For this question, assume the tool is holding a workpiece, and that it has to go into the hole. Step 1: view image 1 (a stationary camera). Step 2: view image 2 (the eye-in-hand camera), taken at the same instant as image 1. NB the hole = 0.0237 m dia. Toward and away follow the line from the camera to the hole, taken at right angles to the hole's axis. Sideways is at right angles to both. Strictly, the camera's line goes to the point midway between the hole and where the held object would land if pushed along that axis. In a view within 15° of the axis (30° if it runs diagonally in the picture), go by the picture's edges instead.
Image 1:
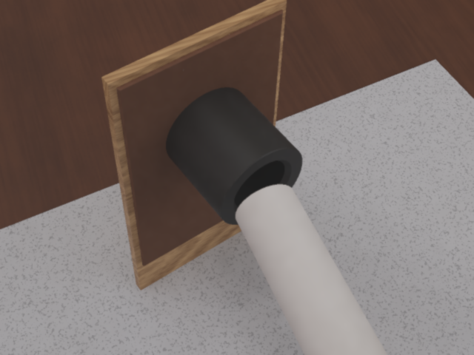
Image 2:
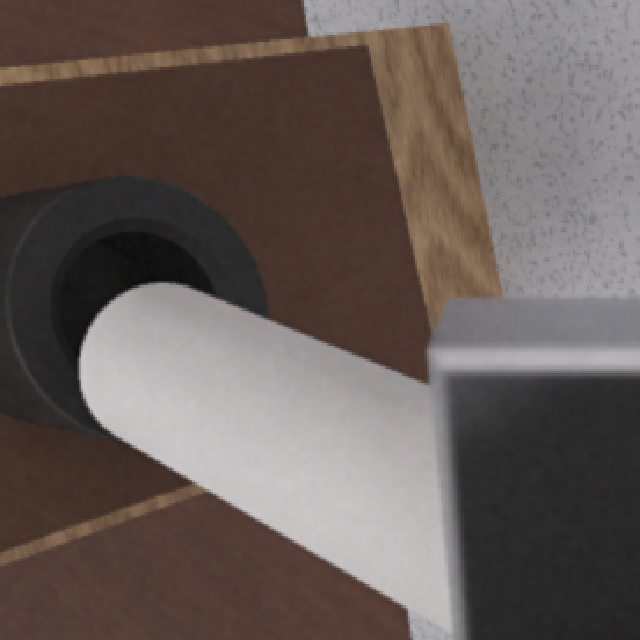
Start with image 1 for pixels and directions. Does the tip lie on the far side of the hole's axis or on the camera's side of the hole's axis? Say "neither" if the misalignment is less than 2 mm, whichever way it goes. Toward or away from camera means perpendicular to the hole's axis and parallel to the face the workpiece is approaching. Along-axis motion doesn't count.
camera's side
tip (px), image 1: (265, 205)
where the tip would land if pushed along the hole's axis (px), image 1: (249, 188)
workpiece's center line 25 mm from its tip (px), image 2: (260, 414)
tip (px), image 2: (162, 366)
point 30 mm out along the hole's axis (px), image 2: (247, 316)
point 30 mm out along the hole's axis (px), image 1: (313, 243)
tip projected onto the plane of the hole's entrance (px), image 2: (135, 363)

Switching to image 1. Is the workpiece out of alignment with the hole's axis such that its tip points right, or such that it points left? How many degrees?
right, 11.8 degrees

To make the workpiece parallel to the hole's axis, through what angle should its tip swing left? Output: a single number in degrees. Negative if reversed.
11.8
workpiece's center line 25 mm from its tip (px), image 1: (294, 261)
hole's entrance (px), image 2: (148, 314)
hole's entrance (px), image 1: (262, 187)
